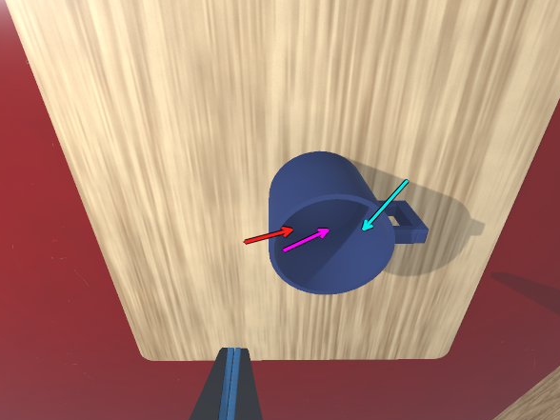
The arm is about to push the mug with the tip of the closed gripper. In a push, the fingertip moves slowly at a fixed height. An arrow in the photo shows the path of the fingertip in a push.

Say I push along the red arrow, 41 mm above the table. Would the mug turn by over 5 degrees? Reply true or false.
false

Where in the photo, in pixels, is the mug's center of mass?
(328, 214)

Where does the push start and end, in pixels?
From (245, 241) to (291, 229)
